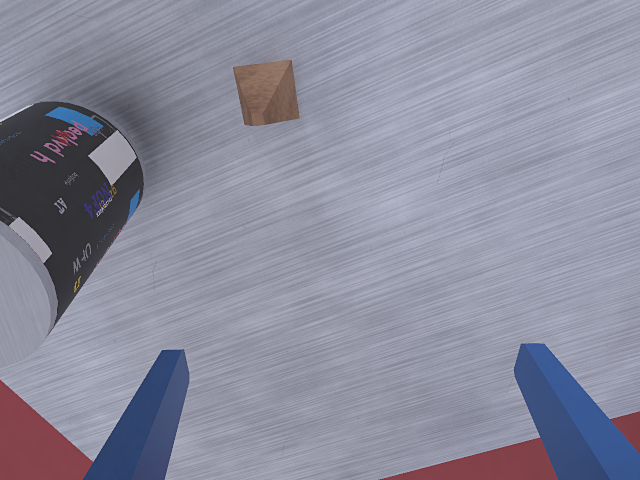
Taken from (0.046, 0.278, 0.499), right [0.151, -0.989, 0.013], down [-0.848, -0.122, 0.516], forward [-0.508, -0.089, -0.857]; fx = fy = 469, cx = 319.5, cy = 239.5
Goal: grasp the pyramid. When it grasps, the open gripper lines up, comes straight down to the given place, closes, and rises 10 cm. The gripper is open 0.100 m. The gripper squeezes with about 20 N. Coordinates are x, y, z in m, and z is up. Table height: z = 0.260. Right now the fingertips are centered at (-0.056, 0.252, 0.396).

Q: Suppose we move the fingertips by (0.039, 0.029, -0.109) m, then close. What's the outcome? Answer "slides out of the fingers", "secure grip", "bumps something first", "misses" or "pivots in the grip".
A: secure grip

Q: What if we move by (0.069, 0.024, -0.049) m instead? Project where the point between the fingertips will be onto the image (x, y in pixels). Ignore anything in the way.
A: (307, 78)

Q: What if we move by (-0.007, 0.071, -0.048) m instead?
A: (158, 261)

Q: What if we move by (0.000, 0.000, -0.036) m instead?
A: (345, 287)

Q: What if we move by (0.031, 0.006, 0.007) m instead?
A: (354, 289)

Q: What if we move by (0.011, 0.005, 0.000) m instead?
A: (341, 329)

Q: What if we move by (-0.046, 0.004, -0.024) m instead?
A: (315, 398)

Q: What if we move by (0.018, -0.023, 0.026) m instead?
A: (469, 392)

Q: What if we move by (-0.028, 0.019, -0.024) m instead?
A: (284, 360)
